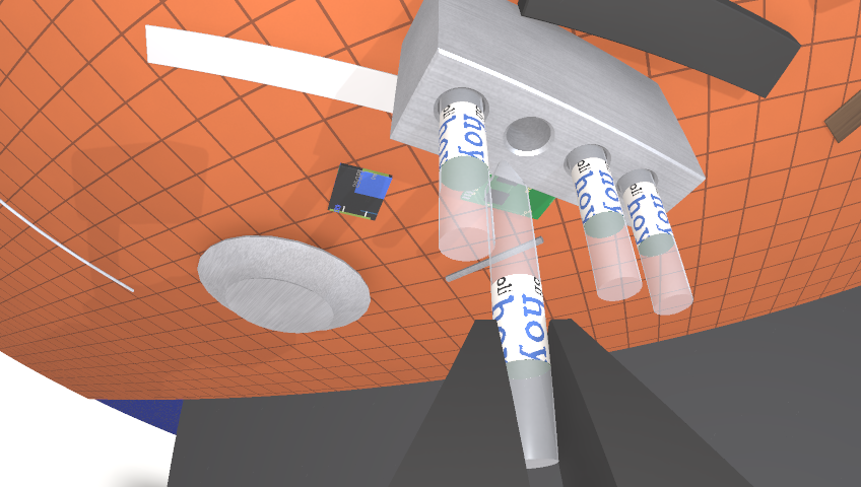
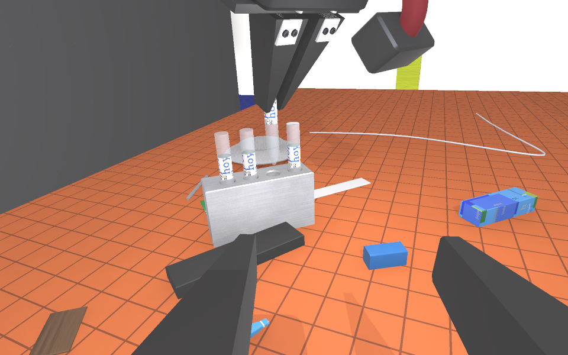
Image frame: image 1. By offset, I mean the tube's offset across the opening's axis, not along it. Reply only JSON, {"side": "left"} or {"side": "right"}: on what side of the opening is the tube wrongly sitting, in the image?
{"side": "left"}

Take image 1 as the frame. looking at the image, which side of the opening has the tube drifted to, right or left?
left

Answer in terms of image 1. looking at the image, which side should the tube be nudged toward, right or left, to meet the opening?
right

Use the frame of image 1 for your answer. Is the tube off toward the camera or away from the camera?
away from the camera
